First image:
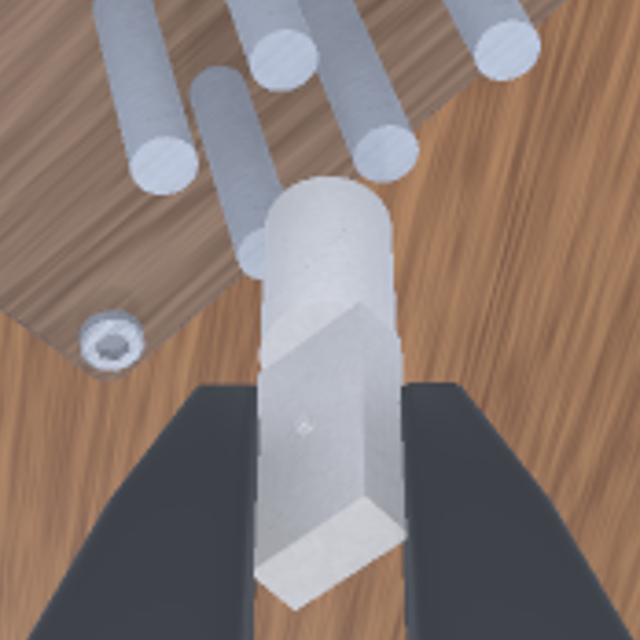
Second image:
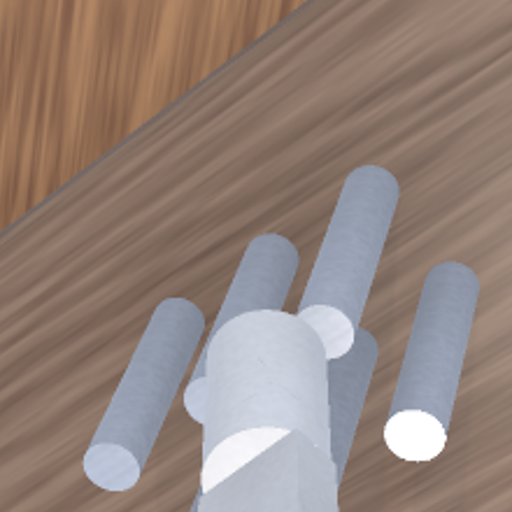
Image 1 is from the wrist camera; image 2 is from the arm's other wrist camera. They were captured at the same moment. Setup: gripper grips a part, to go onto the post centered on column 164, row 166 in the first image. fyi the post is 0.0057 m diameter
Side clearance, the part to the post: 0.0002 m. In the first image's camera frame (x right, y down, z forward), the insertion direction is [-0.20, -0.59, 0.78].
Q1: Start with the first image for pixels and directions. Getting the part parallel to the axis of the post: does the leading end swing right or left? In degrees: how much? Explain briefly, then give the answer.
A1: Leading end at (328, 228)
30 mm back along its center line: (328, 450)
If it were straight, that would be at (409, 450)
The difference has a component of 76.9 px left
At about 13.43 px/mm, that's 76.9 / 13.43 = 5.7 mm
Its rear end leans asin(5.7 / 30) = 11° that way, so its leading end points right
Answer: left, 11 degrees
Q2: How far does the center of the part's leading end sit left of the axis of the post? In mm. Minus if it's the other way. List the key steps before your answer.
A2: Leading end at (328, 228), post at (164, 166)
Gap along the axis ≈ 1.2 mm
Pushed straight on, it lands at (325, 220)
Its miss has a component of 136.9 px right
Scale that way ≈ 11.79 px/mm
Offset = 136.9 / 11.79 = 11.6 mm
Answer: -11.6
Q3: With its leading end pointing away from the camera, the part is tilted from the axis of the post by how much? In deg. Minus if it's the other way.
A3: +4
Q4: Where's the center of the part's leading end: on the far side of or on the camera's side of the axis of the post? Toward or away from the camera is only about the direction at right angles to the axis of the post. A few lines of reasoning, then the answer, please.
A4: The first image: leading end at (328, 228), post at (164, 166)
The second image: leading end at (266, 359), post at (414, 436)
Let g be the gap along the axis, d the offset away from the first image's camera, and s the offset to the right in the first image
s ≈ 11.6 mm
In the first image it looks 8.6 mm out along the axis: 0.54 g + 0.84 d - 0.05 s = 8.6
In the second image it looks -3.5 mm out along the axis: 0.57 g - 0.76 d + 0.31 s = -3.5
Solving: g = 1.1 mm, d = 10.2 mm
Answer: far side
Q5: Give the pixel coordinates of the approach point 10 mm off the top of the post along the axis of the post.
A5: (182, 232)
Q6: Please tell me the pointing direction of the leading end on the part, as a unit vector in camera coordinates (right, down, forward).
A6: [0.00, -0.59, 0.81]
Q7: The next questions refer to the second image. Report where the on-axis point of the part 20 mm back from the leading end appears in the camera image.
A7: (266, 491)
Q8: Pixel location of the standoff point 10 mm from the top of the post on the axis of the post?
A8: (399, 498)
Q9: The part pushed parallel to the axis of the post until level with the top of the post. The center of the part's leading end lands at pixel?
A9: (268, 352)
